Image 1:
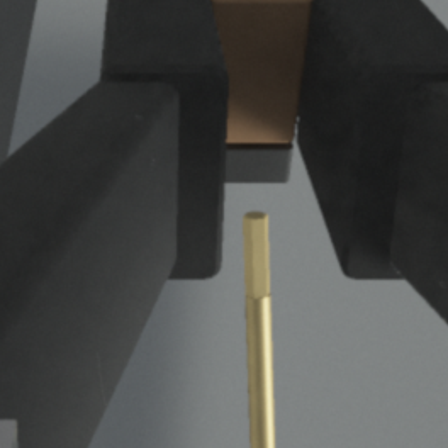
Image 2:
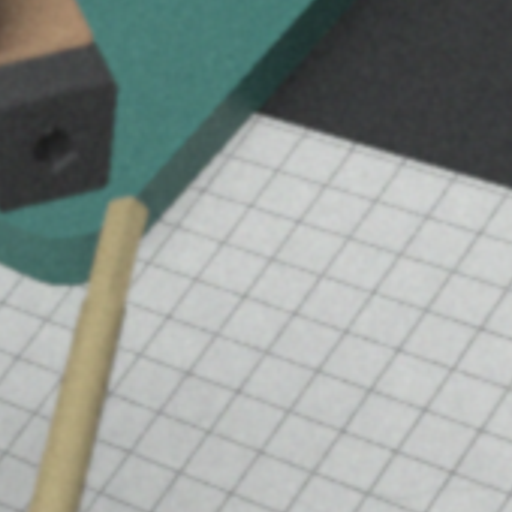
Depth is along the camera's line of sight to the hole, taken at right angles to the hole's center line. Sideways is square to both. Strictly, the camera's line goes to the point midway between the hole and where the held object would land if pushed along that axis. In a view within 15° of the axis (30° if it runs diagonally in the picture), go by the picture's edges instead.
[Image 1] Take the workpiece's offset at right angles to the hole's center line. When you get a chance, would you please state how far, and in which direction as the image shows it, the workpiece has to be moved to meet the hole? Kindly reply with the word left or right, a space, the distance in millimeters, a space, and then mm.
left 2.2 mm
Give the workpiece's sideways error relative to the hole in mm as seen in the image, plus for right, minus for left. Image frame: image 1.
+2.2 mm
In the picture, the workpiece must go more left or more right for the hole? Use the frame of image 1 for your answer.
More left
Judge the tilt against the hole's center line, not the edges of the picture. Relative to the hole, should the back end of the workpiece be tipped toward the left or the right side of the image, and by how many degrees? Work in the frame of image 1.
Toward the left side, 7 degrees
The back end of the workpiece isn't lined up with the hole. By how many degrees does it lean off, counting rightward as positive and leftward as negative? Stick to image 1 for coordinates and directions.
+7°
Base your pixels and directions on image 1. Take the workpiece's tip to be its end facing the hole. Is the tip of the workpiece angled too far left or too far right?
Too far left
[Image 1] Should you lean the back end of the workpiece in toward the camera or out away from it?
away
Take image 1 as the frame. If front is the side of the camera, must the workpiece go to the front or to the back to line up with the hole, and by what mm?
To the front, 2.1 mm.
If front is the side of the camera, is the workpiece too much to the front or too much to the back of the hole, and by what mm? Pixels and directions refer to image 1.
Too much to the back, 2.1 mm.
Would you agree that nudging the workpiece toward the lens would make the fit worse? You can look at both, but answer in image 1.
No
